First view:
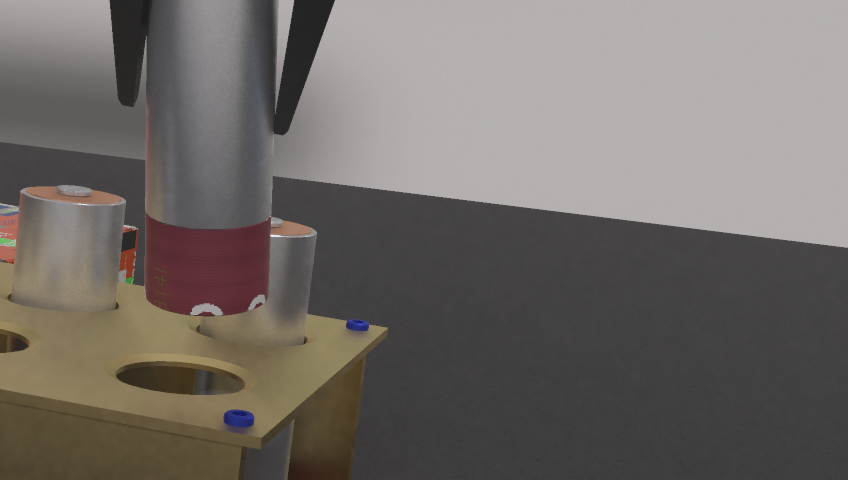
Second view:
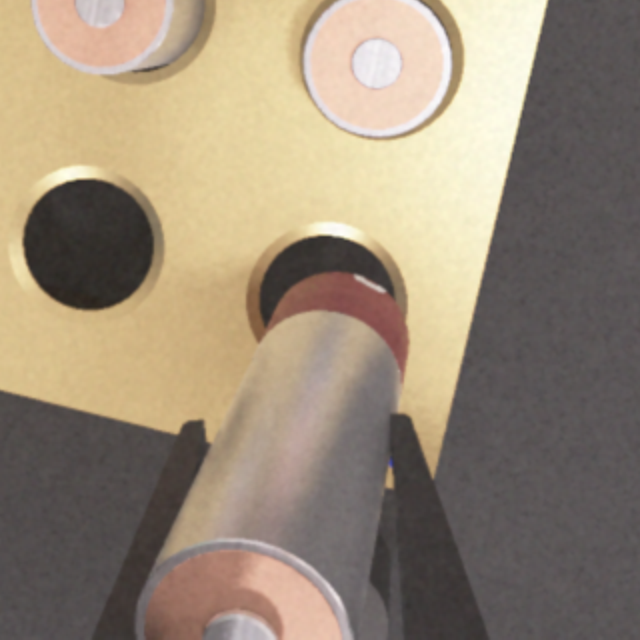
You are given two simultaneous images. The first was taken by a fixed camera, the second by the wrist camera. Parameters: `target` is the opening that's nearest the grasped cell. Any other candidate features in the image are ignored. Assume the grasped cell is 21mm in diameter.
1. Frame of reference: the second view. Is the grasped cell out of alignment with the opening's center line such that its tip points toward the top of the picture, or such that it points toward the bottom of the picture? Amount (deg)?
Up, 8°
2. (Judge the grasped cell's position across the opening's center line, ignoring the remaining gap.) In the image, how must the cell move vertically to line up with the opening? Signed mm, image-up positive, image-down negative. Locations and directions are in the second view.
+1.6 mm
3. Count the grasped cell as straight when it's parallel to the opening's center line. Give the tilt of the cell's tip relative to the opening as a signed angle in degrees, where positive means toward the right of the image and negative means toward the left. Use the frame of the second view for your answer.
+4°
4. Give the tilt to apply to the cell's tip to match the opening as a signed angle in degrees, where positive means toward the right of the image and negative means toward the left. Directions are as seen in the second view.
-4°
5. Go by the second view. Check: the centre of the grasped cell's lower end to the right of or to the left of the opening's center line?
Right
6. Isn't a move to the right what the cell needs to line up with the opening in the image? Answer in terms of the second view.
No
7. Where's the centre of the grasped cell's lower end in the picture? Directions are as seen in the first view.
(206,296)
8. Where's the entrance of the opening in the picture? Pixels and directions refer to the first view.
(181,373)
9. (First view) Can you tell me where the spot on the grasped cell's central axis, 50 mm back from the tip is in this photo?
(213,3)
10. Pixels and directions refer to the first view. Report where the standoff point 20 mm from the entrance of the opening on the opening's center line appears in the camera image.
(193,260)
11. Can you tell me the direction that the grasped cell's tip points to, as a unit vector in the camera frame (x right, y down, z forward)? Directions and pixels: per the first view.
[-0.07, 0.95, 0.30]
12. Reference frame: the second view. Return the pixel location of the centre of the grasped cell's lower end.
(339,337)
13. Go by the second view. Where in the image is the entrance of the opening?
(326,303)
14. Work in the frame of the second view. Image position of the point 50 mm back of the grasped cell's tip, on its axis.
(280,523)
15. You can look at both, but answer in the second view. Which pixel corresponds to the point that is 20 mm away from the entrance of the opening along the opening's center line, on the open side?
(316,336)
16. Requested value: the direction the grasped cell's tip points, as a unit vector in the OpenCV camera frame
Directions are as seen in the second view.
[0.16, -0.21, 0.96]
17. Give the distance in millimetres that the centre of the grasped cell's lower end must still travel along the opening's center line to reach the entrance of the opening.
14.5 mm
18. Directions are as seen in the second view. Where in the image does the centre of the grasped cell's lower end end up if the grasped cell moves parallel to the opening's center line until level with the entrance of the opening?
(345,313)
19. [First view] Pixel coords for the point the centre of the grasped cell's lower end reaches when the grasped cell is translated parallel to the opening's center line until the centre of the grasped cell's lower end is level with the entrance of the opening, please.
(197,377)
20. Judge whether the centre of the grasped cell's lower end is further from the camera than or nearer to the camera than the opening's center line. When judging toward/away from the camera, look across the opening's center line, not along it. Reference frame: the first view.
Nearer
